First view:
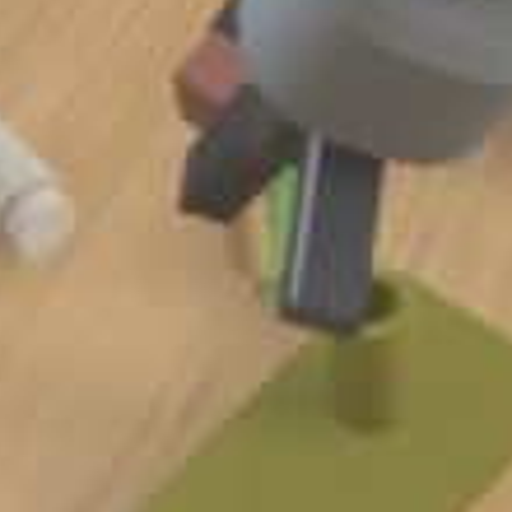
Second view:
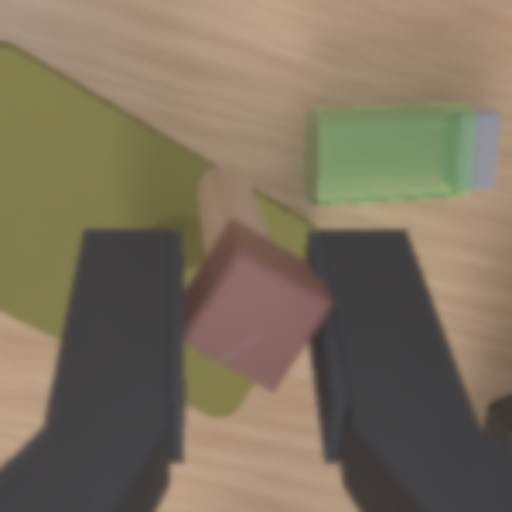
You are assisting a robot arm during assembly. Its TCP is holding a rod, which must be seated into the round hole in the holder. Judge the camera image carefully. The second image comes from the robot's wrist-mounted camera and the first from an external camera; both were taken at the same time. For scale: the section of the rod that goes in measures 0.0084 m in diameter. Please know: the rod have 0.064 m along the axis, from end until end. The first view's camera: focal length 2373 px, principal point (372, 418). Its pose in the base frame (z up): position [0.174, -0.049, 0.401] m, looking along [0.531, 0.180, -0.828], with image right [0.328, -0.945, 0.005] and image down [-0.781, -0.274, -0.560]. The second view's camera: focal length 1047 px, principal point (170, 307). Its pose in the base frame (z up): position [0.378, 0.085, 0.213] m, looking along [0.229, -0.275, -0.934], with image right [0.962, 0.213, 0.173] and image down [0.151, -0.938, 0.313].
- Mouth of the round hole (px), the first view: (371, 300)
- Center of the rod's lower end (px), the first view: (247, 254)
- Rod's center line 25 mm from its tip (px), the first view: (237, 186)
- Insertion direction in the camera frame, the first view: [-0.01, 0.56, 0.83]
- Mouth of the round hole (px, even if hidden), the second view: (211, 308)
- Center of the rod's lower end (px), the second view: (224, 191)
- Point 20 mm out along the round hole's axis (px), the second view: (239, 348)
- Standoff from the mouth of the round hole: 11.1 mm
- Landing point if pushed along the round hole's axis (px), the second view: (210, 177)
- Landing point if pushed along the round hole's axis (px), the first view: (250, 291)
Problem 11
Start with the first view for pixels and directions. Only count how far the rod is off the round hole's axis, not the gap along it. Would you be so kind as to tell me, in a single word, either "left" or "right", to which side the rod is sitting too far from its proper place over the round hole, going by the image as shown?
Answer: left
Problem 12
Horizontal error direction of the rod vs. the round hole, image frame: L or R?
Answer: L
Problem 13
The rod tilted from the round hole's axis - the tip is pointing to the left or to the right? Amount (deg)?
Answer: 1.9° right
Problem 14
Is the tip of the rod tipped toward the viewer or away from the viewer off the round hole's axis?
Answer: Away
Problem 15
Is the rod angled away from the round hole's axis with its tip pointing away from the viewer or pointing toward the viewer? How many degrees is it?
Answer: 9.8° away
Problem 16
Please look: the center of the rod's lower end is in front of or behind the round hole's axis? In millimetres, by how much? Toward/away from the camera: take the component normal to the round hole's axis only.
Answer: 2.9 mm behind
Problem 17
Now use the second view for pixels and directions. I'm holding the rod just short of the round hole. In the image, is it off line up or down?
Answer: up
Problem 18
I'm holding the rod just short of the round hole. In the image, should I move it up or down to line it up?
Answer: down
